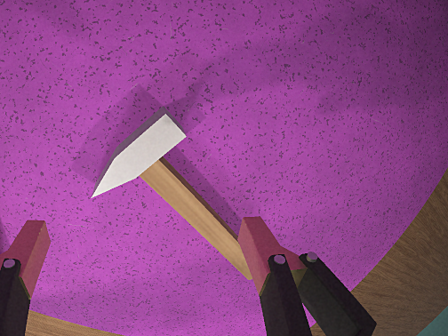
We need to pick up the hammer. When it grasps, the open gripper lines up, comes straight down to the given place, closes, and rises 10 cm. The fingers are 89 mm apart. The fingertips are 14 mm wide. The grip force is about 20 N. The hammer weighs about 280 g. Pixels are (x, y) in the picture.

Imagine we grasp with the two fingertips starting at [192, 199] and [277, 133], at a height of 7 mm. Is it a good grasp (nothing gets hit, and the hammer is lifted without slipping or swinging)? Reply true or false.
false
